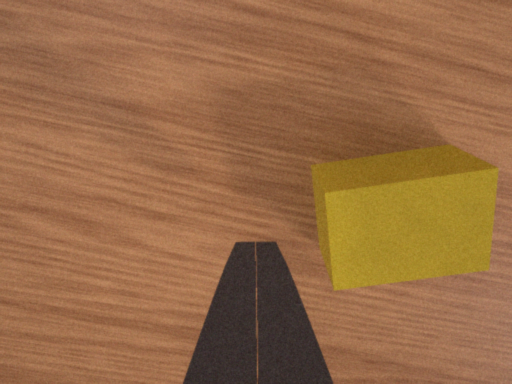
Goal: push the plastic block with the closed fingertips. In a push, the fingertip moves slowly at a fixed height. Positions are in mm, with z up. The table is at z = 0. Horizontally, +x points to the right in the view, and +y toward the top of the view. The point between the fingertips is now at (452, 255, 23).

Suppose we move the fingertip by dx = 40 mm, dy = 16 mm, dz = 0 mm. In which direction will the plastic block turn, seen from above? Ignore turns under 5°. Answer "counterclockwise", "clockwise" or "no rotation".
clockwise

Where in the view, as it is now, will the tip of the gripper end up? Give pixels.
(375, 206)

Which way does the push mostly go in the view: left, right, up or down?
right

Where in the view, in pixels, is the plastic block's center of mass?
(394, 214)

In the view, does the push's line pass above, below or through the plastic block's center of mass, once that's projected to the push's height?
Above it
